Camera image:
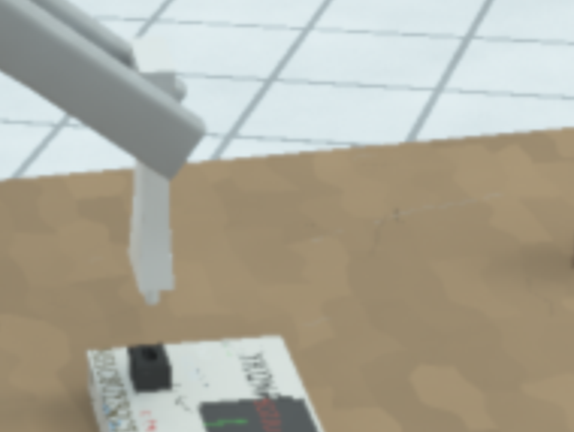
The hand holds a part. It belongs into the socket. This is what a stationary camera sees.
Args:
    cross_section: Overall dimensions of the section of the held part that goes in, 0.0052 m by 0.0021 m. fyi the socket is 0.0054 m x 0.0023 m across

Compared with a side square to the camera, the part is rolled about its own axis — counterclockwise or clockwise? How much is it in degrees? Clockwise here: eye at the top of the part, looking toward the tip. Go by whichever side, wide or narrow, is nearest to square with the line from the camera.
Hard to tell from this view: probably between 17 deg clockwise and 28 deg counterclockwise. A closer look or another angle would help.
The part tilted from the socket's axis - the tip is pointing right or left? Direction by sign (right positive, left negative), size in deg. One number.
-1
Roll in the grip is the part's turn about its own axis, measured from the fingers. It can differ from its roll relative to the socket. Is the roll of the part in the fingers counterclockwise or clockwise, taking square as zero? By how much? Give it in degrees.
Unclear from this view: somewhere between 33 deg clockwise and 12 deg counterclockwise. I'd look again from closer, or from another side.
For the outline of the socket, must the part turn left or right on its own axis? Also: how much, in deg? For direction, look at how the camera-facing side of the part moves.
Can't tell exactly from this view: probably between 13 deg left and 32 deg right. I'd look again from closer, or from another side.
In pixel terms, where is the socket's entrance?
[149, 354]
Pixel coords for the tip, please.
[150, 297]
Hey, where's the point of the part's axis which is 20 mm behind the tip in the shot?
[151, 186]
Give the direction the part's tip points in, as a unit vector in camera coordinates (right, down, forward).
[0.02, 0.82, 0.57]
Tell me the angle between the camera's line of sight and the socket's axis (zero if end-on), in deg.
67
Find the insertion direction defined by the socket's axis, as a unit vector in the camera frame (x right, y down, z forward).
[0.04, 0.86, 0.50]
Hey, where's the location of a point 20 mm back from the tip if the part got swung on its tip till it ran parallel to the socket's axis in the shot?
[148, 183]
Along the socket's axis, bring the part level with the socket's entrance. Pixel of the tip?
[151, 357]
